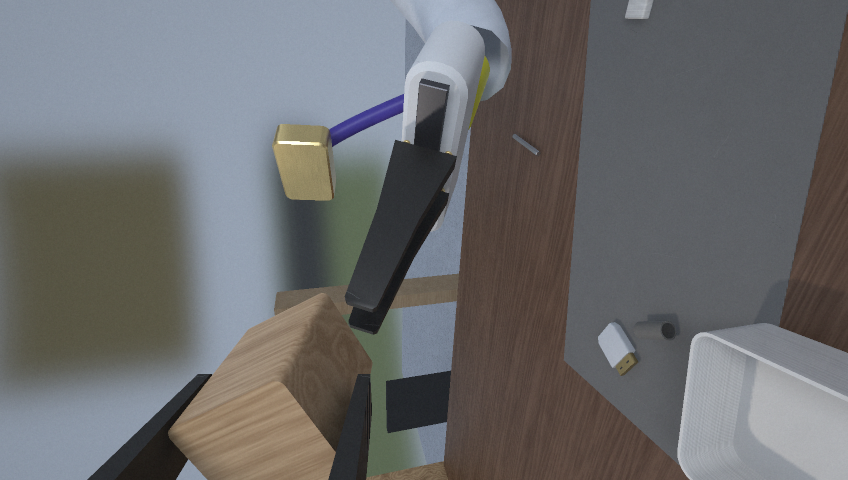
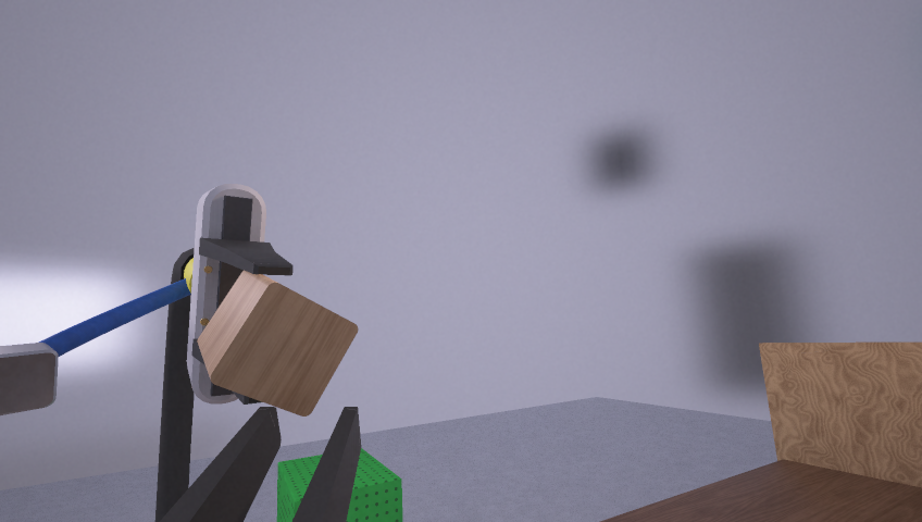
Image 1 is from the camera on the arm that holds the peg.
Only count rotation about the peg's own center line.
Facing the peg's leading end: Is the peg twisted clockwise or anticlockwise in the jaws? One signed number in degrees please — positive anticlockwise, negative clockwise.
-28
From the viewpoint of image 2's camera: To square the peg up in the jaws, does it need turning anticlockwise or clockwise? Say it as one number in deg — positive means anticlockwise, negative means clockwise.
28
